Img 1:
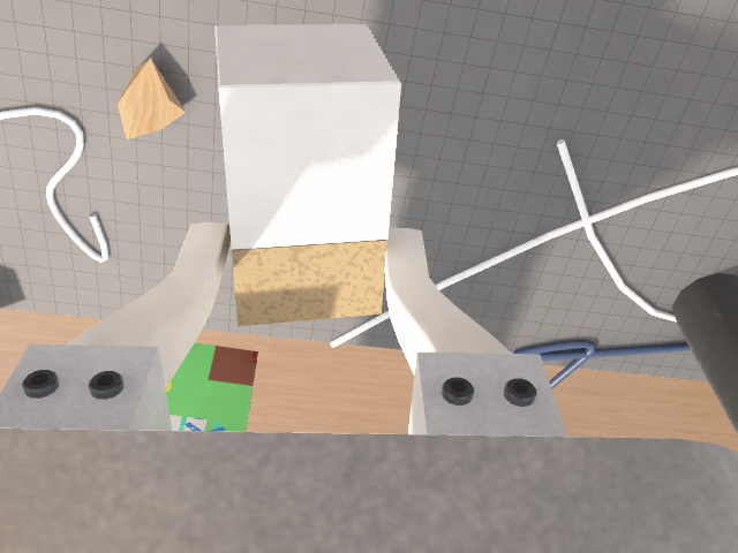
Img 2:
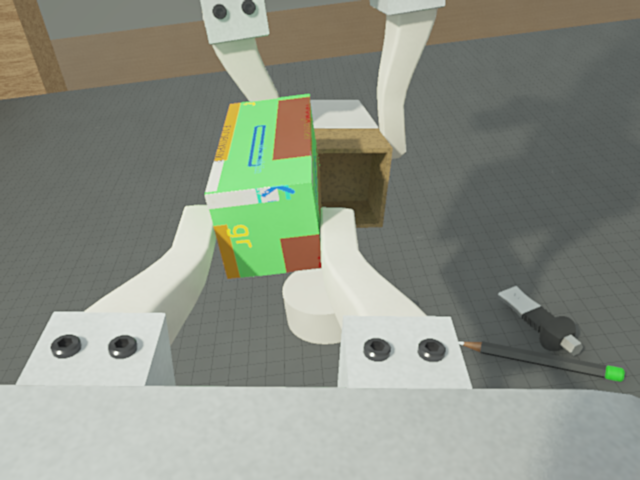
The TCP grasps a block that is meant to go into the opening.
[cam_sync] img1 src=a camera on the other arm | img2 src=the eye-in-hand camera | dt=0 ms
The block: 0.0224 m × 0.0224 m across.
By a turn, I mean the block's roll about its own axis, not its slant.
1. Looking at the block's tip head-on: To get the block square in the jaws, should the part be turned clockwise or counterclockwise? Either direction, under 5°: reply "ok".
counterclockwise
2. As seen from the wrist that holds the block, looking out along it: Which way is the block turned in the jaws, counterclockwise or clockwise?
counterclockwise
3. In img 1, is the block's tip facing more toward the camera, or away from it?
toward
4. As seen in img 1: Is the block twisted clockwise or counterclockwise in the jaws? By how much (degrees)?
9° clockwise
